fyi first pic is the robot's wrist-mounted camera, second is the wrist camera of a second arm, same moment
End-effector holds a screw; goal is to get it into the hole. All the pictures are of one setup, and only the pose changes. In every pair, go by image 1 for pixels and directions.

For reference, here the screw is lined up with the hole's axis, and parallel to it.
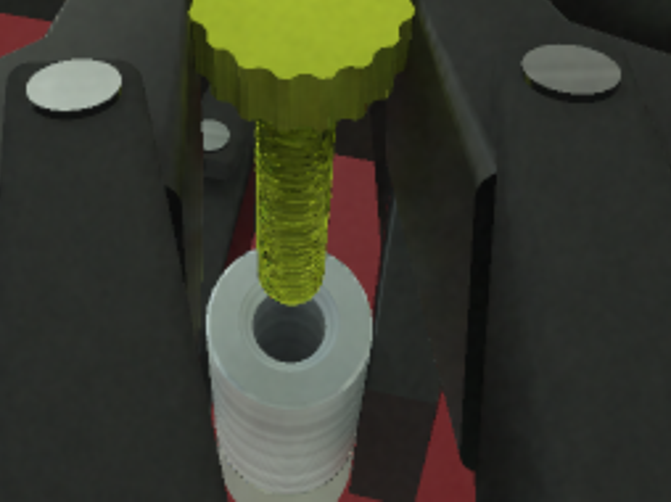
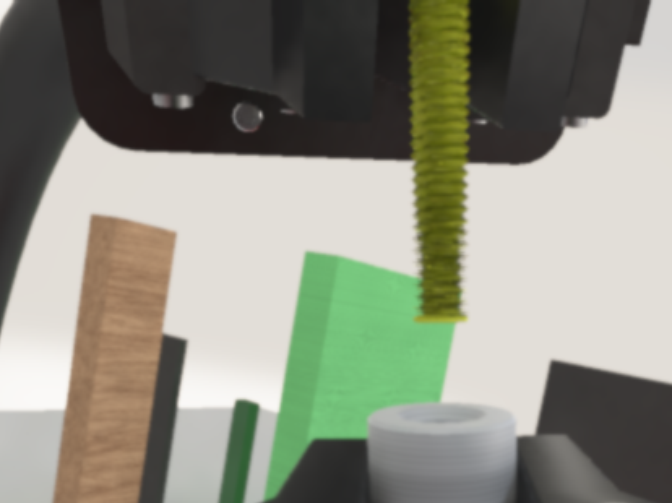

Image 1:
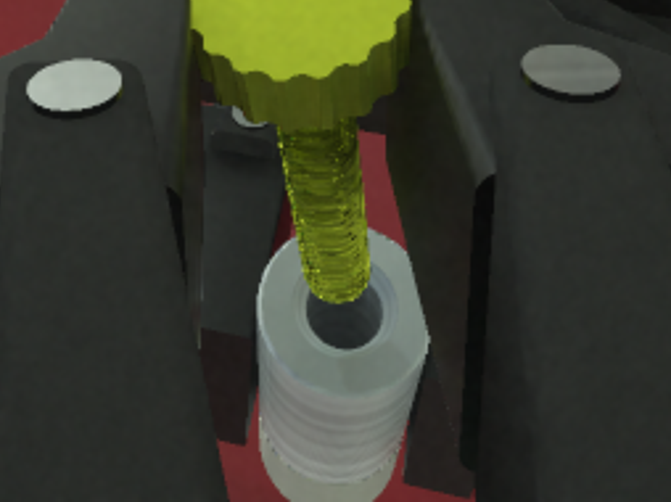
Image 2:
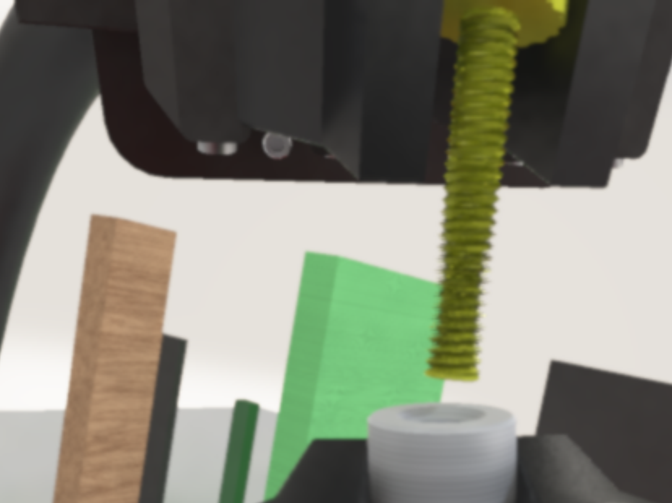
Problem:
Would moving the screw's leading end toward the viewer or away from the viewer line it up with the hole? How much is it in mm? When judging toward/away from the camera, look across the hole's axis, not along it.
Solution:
Toward, 1.1 mm

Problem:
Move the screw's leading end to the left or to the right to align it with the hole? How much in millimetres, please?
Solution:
Right, 1.0 mm
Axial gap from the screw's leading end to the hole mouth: 4.1 mm
